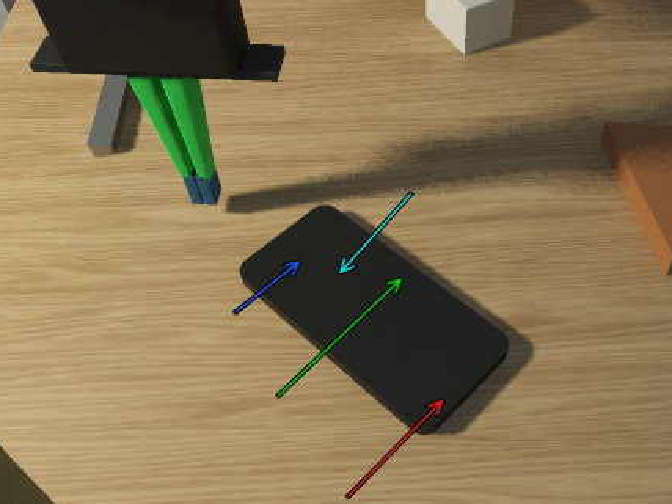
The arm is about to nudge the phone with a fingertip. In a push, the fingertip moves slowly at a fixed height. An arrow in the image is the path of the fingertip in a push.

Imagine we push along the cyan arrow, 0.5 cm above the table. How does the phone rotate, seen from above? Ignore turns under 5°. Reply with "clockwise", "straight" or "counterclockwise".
counterclockwise
